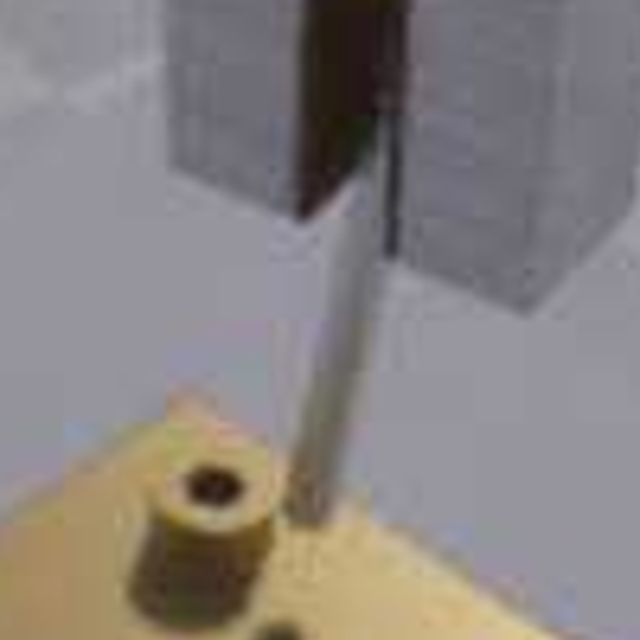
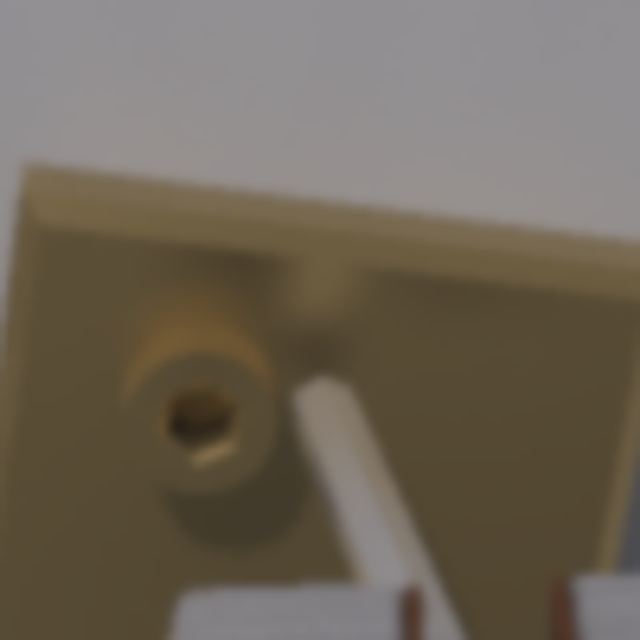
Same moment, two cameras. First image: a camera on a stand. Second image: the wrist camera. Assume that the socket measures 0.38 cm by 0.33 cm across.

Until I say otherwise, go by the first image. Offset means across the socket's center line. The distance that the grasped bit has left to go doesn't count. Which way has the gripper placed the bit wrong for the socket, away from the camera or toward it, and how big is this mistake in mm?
Toward the camera, 2.3 mm.

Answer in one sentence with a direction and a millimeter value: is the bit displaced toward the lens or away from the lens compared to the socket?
It is displaced 2.3 mm toward the lens.

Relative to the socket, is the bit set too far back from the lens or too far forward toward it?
Too far forward toward the lens, 2.3 mm.

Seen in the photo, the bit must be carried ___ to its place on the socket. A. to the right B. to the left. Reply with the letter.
B

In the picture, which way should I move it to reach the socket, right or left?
left

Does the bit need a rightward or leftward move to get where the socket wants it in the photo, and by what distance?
Leftward, 5.7 mm

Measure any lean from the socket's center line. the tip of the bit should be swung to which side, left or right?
right

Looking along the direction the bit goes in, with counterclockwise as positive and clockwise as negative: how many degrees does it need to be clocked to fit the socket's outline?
-10°

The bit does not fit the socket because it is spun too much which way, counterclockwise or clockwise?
counterclockwise

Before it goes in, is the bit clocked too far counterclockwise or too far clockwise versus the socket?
counterclockwise

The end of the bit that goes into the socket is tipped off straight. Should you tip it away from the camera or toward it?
toward
